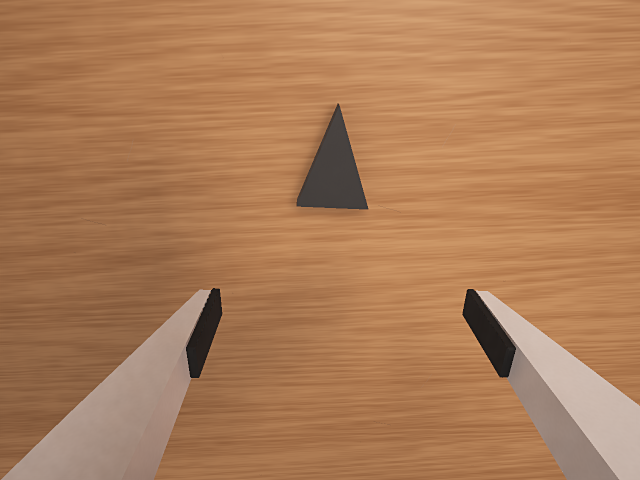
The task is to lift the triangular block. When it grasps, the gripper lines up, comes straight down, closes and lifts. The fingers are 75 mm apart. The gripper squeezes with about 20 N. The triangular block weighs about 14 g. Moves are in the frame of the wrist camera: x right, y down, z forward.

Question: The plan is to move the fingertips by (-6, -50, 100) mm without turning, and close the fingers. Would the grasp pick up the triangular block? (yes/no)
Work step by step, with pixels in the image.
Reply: Open fingertips: (254, 184) and (388, 185)
Their height above the table: 7 mm
Way in: clear.
The fingers overlap it by 7 mm from their tips.
Width at the pads: 35 mm
Once gripped, the pads press on it about 20° from head-on.
Weight: about 14 g
Center of mass: (334, 172), 7 mm horizontally from the middle of where it's gripped
The pads can hold that.
Answer: yes
